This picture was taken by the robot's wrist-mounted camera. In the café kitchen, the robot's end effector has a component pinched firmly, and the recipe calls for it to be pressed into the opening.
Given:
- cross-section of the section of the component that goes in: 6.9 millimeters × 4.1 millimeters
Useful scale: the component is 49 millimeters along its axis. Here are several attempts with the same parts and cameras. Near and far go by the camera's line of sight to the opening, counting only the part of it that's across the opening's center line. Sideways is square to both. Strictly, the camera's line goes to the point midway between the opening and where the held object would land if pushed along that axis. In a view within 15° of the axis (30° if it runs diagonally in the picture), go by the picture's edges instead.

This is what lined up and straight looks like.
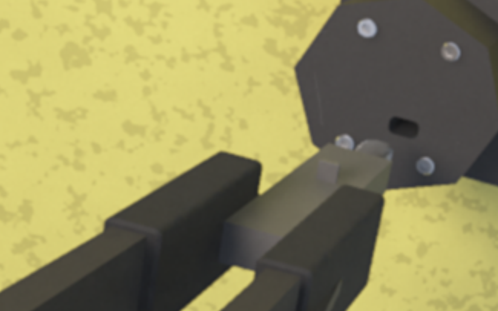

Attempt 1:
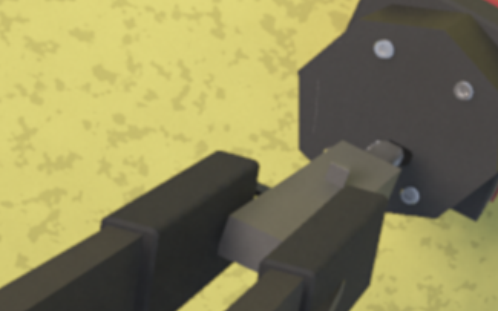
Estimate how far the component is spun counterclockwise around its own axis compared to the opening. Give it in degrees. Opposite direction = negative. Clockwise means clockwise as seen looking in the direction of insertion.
3
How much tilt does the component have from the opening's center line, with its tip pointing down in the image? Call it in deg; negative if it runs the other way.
3
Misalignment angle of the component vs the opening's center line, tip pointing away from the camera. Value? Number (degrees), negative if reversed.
-2
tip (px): (392, 149)

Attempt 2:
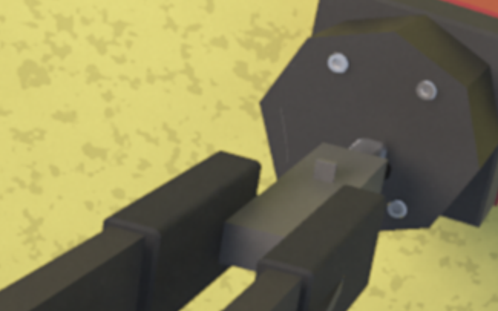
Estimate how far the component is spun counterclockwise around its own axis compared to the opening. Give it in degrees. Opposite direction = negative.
2
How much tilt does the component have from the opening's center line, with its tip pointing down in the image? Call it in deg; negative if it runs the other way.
-2
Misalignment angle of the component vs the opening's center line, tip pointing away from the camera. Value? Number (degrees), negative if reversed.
1
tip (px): (374, 145)

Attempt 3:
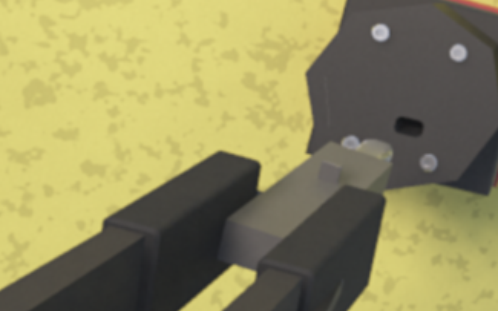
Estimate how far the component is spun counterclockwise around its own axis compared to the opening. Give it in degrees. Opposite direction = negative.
-4
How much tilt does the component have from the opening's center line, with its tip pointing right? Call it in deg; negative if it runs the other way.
9
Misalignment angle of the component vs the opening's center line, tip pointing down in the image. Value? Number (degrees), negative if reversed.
-10
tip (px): (381, 147)

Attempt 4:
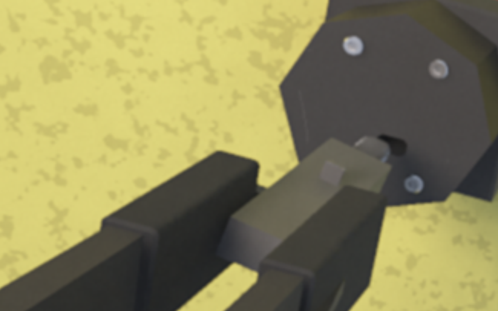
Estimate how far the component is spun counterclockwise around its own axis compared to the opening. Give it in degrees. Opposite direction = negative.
-11
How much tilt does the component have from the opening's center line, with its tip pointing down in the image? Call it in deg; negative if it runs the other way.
0
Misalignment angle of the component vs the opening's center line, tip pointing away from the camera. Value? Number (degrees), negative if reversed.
0
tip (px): (378, 145)

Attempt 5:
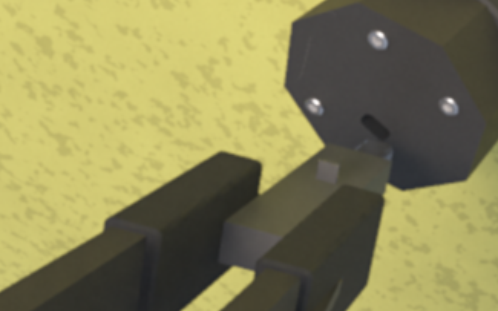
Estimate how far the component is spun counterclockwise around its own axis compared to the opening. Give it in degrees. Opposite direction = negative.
32
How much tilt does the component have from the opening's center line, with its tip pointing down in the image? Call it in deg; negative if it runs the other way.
2
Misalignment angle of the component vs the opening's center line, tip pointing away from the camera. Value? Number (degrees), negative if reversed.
21
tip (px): (381, 147)
